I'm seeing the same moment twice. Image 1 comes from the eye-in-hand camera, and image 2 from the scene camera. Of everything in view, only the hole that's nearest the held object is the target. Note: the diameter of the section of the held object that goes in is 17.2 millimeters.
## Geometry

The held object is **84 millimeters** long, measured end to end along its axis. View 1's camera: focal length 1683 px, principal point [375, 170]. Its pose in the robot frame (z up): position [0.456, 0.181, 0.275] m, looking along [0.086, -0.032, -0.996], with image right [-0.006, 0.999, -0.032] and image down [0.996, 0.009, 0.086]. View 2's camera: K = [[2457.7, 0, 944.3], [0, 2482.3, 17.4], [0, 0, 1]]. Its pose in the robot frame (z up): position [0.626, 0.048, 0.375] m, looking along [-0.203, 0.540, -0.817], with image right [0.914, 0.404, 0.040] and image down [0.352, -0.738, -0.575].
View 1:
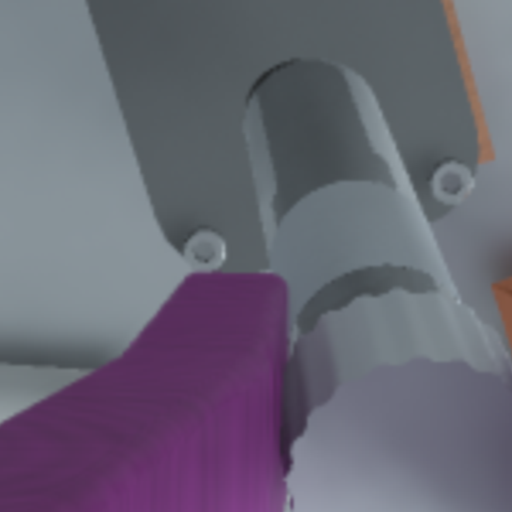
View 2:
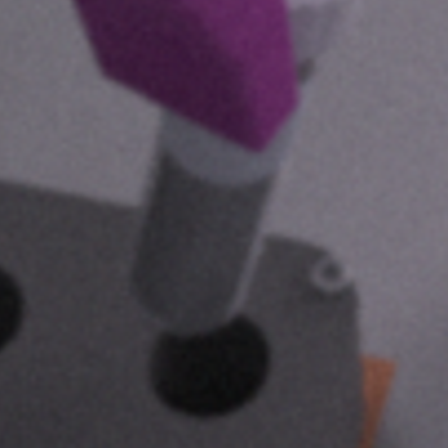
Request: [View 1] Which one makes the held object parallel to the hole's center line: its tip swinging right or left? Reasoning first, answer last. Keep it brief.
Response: Tip at [311, 121]
50 mm back along its center line: [362, 291]
If it were straight, that would be at [293, 211]
The difference has a component of 68.2 px right
At about 10.08 px/mm, that's 68.2 / 10.08 = 6.8 mm
Its back end leans asin(6.8 / 50) = 8° that way, so its tip points left
Answer: Right
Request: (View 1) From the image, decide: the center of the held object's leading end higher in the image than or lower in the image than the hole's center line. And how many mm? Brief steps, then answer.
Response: Tip at [311, 121], hole at [305, 122]
Gap along the axis ≈ 18.9 mm
Pushed straight in, it lands at [316, 96]
Its miss has a component of 25.5 px toward the top of the picture
Scale that way ≈ 7.11 px/mm
Offset = 25.5 / 7.11 = 3.6 mm
Answer: Higher, 3.6 mm
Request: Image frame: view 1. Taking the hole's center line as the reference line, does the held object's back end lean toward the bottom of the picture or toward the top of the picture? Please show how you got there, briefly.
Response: Tip at [311, 121]
50 mm back along its center line: [362, 291]
If it were straight, that would be at [293, 211]
The difference has a component of 83.1 px toward the bottom of the picture
At about 9.76 px/mm, that's 83.1 / 9.76 = 8.5 mm
Its back end leans asin(8.5 / 50) = 10° that way, so its tip points toward the top of the picture
Answer: Down
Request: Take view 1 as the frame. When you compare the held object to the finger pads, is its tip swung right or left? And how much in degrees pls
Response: Left, 10°
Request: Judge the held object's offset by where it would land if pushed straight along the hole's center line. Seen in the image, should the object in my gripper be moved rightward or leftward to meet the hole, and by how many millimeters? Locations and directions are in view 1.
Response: Leftward, 1.6 mm
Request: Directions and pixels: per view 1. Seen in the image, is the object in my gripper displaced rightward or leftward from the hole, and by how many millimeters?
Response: Rightward, 1.6 mm
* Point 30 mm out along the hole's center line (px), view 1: [295, 166]
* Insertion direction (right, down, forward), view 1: [0.00, -0.21, 0.98]
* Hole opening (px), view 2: [209, 363]
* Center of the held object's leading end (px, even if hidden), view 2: [183, 284]
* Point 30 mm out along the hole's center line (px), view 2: [192, 267]
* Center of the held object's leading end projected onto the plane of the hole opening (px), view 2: [194, 344]
